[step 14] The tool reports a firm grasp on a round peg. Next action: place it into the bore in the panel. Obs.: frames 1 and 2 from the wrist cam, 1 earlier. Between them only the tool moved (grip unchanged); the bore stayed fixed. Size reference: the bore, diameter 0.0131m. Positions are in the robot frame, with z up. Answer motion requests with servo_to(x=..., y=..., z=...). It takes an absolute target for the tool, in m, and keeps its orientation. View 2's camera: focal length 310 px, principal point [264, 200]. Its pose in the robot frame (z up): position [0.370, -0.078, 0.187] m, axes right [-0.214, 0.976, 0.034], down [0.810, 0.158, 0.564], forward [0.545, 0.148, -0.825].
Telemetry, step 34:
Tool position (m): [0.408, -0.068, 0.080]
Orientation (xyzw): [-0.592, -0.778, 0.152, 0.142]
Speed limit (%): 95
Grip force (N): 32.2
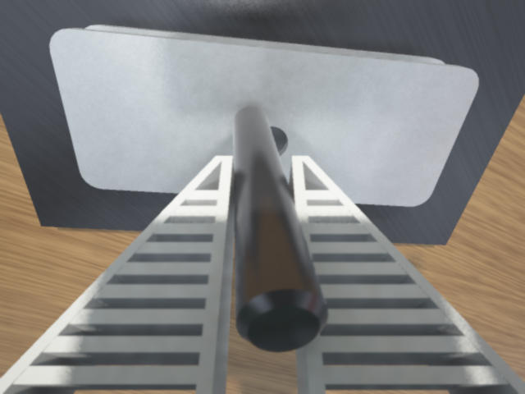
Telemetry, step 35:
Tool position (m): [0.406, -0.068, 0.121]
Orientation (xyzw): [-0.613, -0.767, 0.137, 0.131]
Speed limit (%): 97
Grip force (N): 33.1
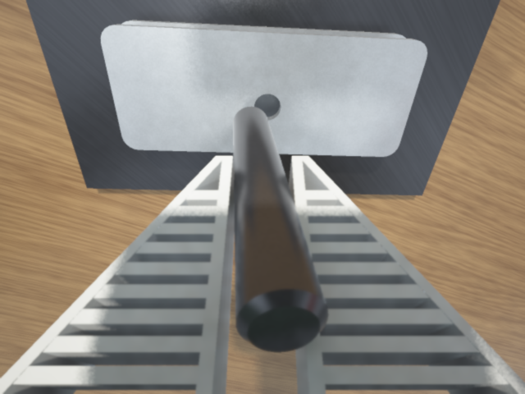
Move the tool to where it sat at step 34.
servo_to(x=0.408, y=-0.068, z=0.080)
